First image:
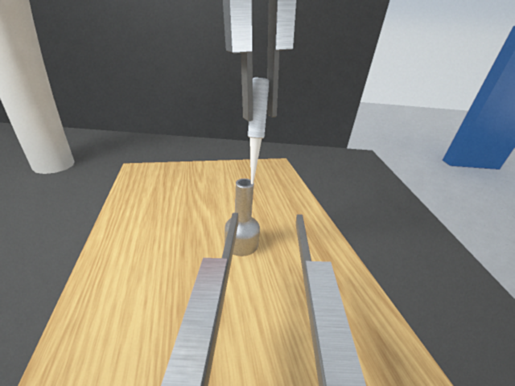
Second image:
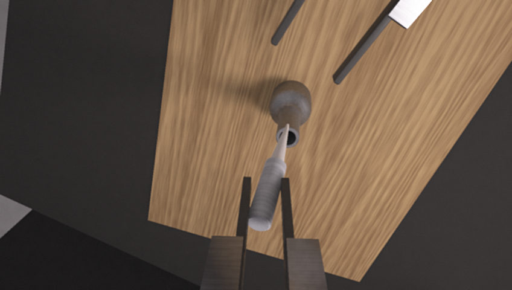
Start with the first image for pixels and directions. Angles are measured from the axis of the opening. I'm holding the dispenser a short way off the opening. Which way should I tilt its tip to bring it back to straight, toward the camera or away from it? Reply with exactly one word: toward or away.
away

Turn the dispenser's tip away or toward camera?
away

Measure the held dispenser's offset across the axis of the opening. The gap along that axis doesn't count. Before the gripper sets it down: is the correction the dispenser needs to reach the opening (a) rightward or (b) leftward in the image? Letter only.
b

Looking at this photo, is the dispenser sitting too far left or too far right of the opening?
It's sitting too far right.

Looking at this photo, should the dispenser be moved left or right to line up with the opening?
It should be moved left.

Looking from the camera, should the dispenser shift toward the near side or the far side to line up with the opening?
Far side
